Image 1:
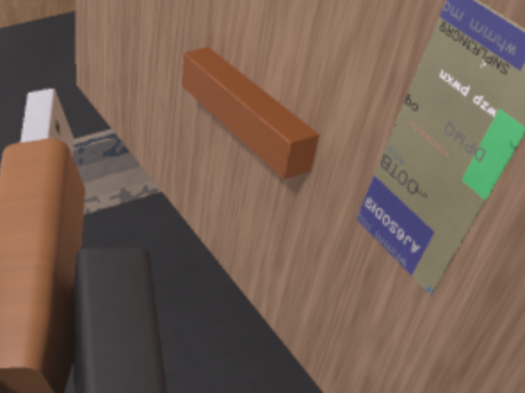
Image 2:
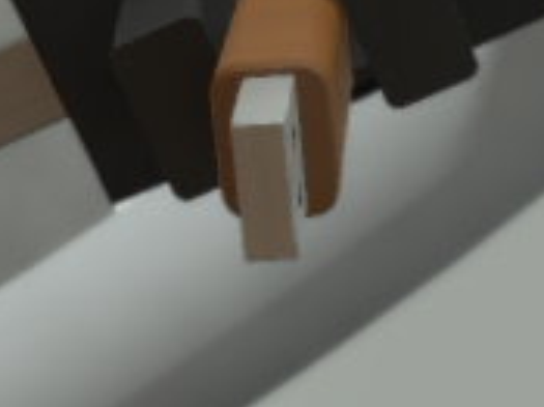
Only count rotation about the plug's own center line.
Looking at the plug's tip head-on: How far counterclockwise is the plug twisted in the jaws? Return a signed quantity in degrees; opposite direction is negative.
-18.3
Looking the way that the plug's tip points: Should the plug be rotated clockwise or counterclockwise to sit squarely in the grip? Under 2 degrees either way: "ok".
Clockwise
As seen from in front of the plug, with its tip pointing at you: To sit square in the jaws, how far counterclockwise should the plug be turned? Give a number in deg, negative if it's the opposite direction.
+18.3
